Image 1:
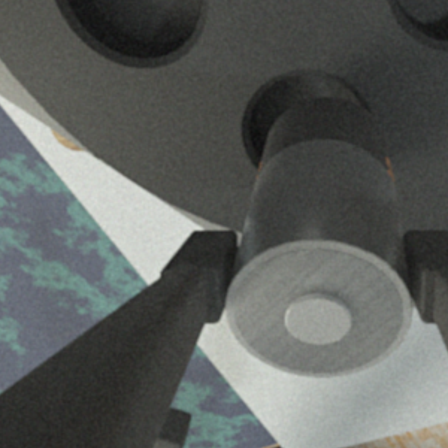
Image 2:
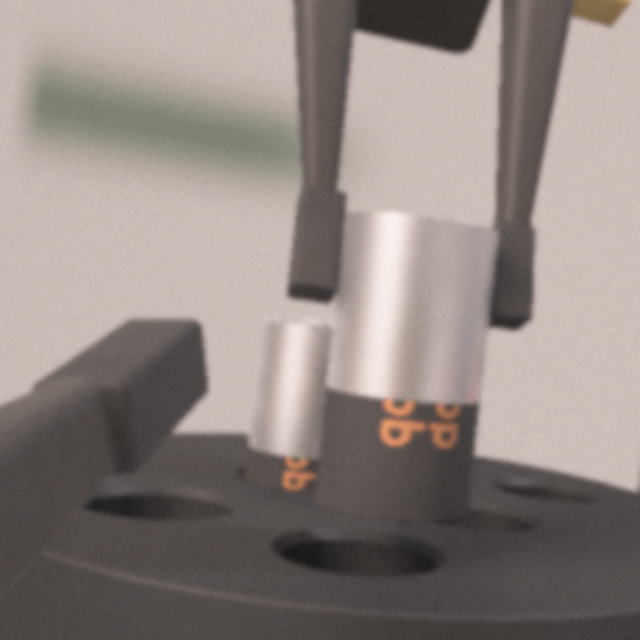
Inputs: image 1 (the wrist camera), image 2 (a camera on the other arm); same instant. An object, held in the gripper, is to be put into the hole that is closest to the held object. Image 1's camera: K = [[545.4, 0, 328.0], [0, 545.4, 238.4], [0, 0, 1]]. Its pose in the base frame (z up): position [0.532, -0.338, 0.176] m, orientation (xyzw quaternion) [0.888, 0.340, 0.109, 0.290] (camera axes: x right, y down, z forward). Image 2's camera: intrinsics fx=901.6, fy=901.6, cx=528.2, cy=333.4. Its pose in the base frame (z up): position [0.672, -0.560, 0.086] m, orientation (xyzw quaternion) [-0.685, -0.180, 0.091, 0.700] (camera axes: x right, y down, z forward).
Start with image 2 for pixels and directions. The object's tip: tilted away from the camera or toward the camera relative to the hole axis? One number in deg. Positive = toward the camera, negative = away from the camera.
0

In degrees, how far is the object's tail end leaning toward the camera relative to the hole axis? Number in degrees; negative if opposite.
0

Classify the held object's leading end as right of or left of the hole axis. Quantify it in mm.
5 mm right
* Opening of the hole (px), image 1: [308, 135]
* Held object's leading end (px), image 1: [327, 156]
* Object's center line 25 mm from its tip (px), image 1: [324, 206]
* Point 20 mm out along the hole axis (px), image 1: [305, 170]
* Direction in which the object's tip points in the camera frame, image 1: [0.02, -0.59, 0.81]
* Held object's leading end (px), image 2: [392, 504]
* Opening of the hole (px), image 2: [360, 550]
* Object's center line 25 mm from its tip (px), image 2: [404, 389]
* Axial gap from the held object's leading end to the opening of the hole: 11 mm
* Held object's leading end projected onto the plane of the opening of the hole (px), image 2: [386, 552]
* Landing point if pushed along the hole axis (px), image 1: [327, 138]
